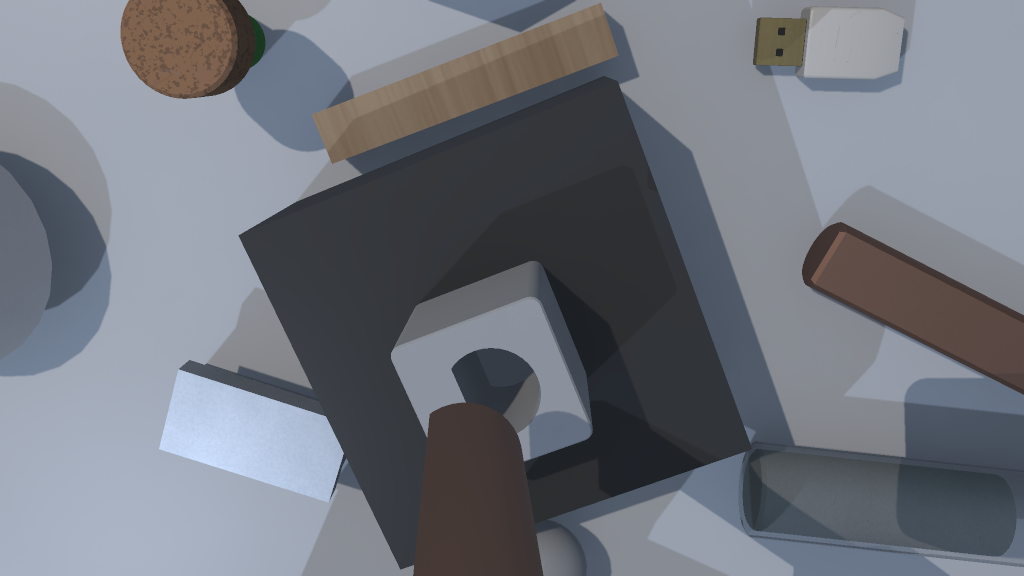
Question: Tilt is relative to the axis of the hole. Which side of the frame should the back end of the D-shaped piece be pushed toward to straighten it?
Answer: Left

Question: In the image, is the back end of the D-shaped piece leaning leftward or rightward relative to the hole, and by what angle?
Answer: Rightward, 5°

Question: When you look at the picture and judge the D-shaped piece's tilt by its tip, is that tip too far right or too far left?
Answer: The tip is too far left.

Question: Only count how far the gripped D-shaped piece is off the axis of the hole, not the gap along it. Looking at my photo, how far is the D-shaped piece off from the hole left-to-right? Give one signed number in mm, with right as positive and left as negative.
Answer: -3 mm

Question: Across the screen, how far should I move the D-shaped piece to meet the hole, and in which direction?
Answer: 3 mm to the right

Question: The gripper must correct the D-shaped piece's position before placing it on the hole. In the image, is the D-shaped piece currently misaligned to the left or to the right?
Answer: To the left

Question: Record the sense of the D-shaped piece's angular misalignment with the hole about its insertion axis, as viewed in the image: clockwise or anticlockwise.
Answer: clockwise

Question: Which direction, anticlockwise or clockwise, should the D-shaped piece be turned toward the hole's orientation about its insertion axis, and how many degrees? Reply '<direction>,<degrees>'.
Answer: anticlockwise,20

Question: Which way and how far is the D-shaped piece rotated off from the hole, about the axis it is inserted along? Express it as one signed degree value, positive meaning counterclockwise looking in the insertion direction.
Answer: -20°

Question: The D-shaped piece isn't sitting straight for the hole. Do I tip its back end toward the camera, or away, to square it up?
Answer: Away

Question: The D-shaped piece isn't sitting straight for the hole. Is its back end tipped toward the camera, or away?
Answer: Toward

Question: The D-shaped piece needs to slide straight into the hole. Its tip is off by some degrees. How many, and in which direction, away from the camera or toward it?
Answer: 4 degrees, away from the camera.
